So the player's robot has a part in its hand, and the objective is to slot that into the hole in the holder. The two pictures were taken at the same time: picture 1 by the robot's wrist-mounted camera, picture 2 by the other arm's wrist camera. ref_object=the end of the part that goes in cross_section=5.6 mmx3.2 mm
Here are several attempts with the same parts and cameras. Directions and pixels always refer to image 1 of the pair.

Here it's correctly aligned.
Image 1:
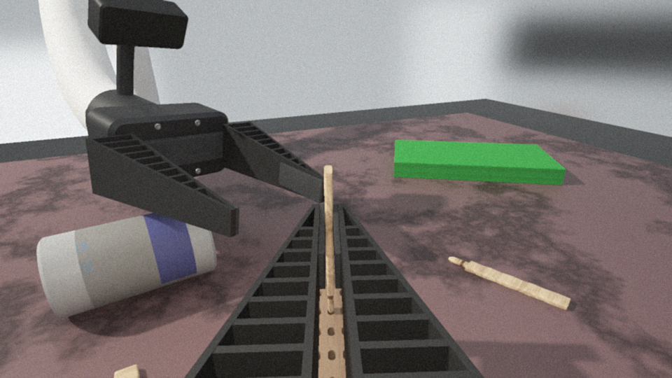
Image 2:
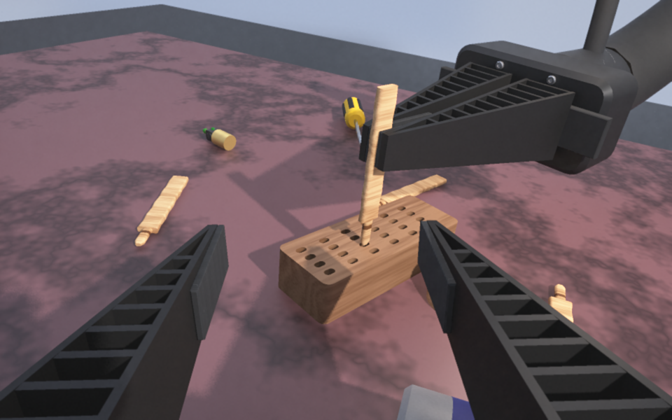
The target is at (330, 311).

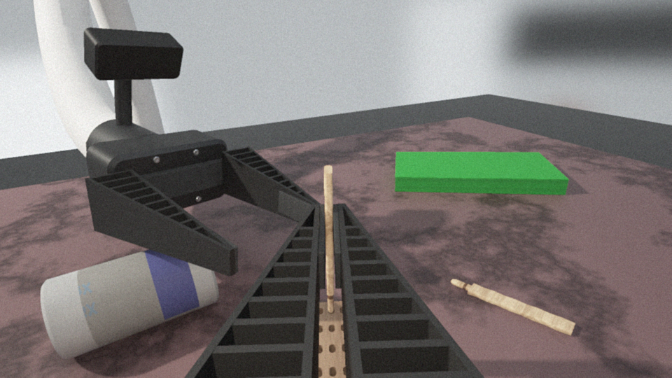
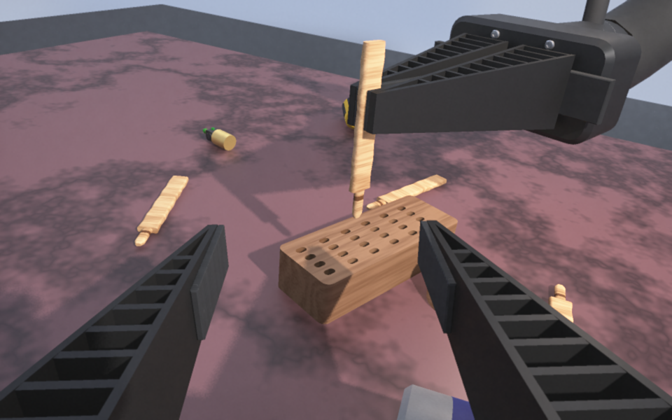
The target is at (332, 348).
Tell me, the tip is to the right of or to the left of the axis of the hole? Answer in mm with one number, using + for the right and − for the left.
1
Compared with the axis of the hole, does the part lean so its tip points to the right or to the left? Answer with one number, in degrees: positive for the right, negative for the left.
-2
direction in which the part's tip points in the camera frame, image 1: [0.01, 0.91, 0.40]

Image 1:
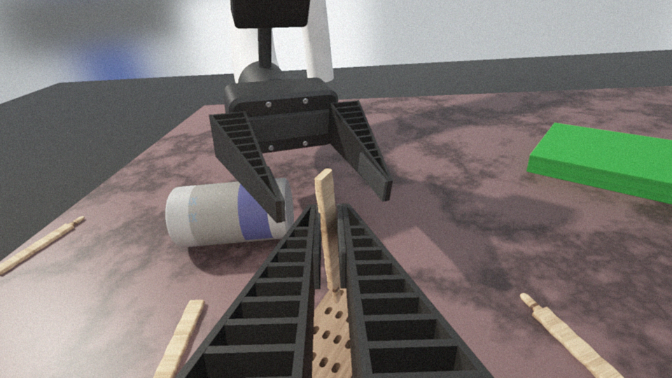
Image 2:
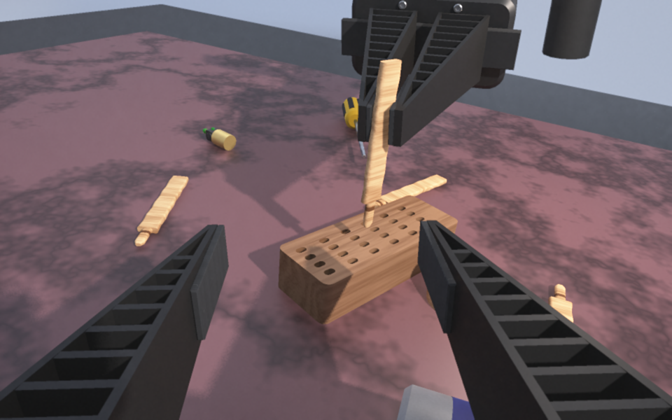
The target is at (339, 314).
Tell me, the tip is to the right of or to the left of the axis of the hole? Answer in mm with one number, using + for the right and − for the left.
0
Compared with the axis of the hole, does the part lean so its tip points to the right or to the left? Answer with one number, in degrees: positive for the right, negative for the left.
0
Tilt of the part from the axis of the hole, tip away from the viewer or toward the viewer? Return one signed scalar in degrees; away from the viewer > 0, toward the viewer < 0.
0
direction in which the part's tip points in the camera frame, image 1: [0.08, 0.85, 0.53]
